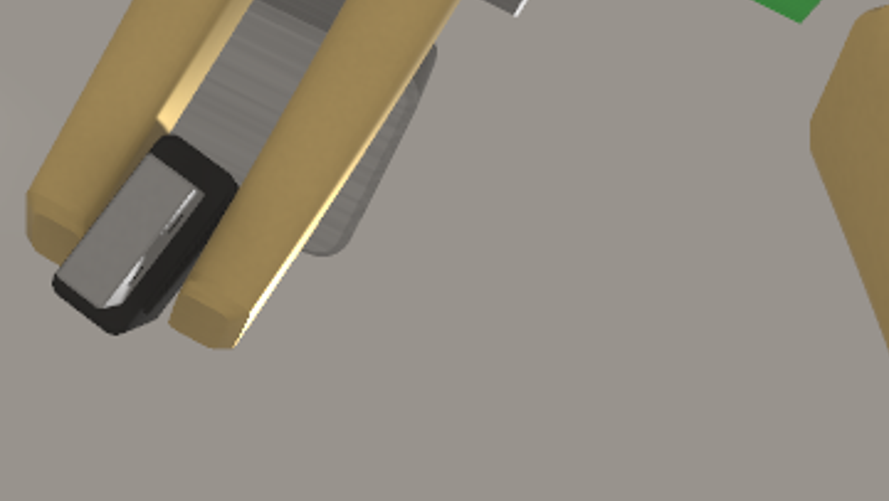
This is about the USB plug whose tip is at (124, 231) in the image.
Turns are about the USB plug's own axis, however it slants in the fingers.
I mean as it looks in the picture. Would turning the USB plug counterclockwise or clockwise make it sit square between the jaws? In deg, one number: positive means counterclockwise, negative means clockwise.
8.2

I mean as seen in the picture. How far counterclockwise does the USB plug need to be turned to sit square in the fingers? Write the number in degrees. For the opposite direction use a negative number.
8.2

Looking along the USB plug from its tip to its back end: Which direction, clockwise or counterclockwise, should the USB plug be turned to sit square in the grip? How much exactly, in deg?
Counterclockwise, 8.2 degrees
